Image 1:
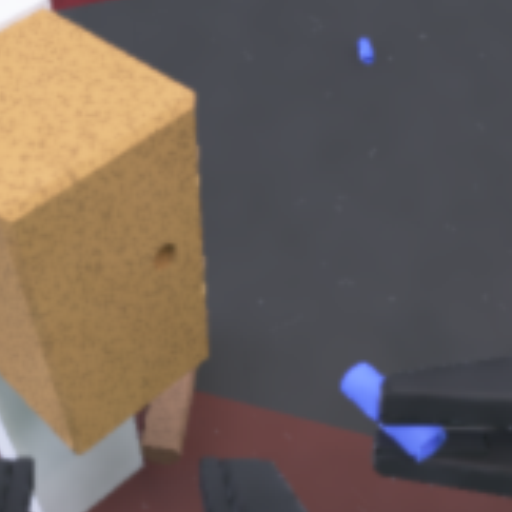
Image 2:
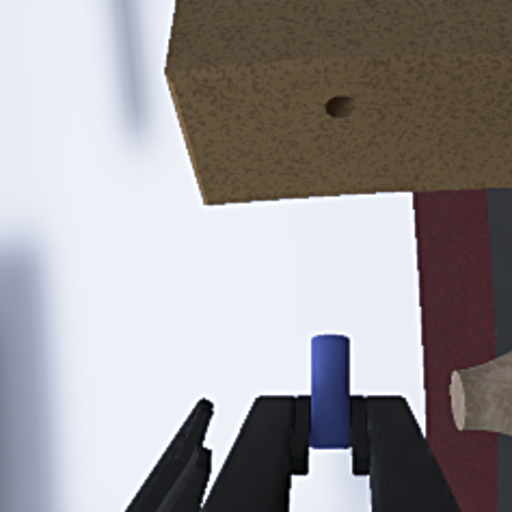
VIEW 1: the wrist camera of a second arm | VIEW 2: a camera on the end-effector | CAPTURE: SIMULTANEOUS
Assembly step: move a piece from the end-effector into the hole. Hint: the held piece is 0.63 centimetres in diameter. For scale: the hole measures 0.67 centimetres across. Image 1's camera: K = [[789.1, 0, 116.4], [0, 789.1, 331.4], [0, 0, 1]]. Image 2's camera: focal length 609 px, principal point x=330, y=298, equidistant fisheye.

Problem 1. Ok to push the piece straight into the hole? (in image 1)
Not yet. Swing the piece's tail end 5 degrees up in the image and 8 degrees farther from the camera, pivoting on its tip. Move the piece 3.3 mm down in the image and 5.2 mm farther from the camera. Then guide it straight in.
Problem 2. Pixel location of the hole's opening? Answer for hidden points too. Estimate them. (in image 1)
x=164, y=256
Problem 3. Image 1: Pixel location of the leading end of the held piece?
x=355, y=378
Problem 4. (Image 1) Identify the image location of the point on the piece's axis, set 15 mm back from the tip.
x=418, y=434
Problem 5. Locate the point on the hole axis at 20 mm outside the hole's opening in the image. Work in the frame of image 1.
x=229, y=305
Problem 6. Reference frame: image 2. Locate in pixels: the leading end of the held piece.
x=330, y=338
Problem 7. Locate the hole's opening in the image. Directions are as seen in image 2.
x=340, y=107
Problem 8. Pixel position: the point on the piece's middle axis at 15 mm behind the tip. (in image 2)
x=330, y=430
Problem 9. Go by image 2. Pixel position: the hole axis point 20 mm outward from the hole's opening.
x=350, y=182
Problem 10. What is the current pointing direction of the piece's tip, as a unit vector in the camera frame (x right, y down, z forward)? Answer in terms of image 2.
[0.00, -0.95, 0.31]
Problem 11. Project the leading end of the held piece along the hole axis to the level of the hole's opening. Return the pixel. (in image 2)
x=311, y=108
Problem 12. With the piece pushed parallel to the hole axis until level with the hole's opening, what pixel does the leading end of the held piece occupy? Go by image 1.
x=163, y=236
